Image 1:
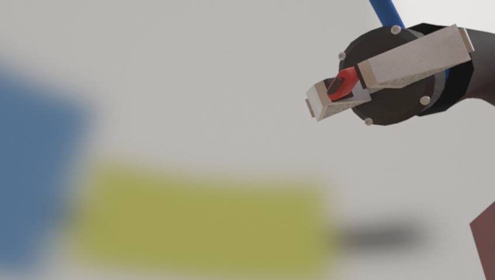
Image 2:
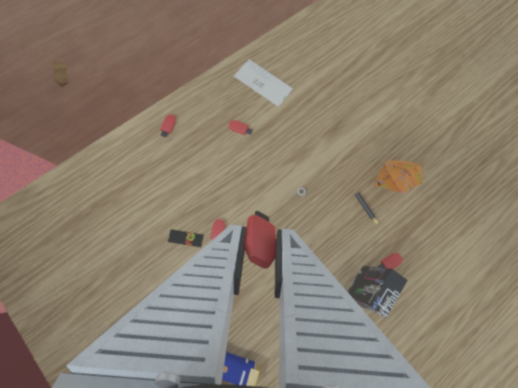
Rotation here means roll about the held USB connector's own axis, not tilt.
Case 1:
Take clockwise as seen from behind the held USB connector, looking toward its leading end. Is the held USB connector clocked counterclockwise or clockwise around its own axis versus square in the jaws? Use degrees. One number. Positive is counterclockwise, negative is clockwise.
-31
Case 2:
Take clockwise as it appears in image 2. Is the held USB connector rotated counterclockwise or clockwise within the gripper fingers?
clockwise
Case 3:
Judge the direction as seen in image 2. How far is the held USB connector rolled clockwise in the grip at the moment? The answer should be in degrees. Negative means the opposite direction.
31
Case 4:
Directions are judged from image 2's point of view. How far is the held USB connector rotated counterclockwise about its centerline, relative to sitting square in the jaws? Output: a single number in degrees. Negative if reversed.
-31
